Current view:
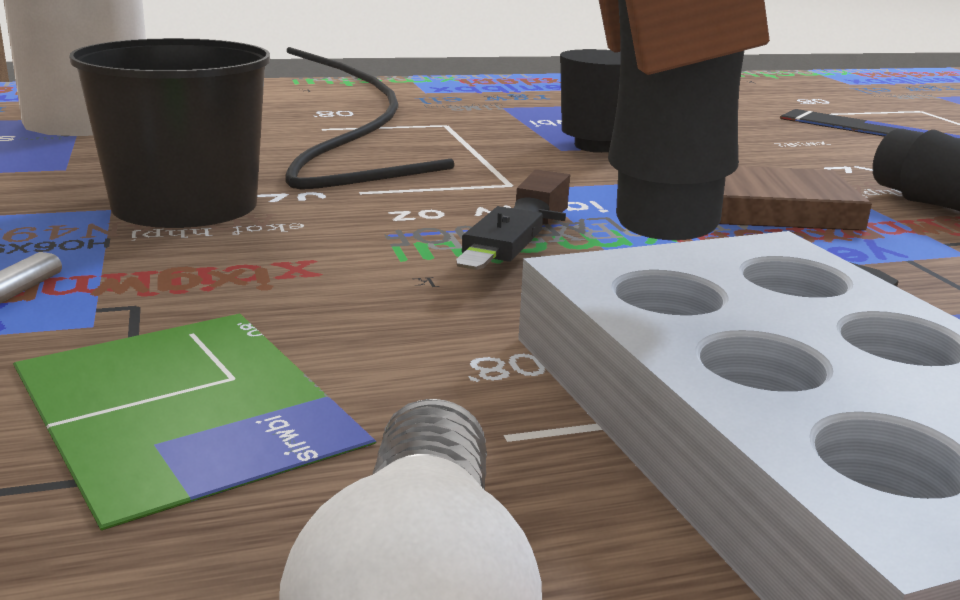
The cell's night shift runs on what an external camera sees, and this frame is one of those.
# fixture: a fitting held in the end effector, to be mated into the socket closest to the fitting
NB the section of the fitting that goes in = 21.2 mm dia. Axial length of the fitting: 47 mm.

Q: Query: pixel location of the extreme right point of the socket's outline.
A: (723, 297)

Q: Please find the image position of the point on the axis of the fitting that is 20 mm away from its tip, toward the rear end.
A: (675, 125)

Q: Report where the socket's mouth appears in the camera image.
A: (669, 291)

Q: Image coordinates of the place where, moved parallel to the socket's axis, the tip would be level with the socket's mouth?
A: (658, 289)

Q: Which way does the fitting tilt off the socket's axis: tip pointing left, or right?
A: Right

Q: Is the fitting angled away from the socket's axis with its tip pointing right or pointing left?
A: Right

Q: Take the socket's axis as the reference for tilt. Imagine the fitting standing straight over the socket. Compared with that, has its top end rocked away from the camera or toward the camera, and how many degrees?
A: Toward the camera, 6 degrees.

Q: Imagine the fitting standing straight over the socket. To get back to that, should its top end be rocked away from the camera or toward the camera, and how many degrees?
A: Away from the camera, 6 degrees.

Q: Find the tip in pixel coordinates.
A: (667, 219)

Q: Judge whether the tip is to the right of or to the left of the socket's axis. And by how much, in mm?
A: Left, 2 mm

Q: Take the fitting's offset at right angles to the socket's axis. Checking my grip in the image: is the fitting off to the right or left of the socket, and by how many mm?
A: Left, 2 mm
